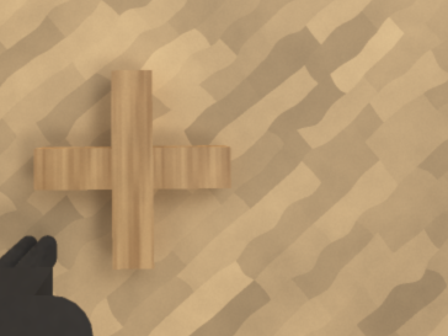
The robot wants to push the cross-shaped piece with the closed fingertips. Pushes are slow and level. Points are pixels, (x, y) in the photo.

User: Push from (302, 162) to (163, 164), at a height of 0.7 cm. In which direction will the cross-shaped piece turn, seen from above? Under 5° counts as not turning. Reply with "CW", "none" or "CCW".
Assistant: none
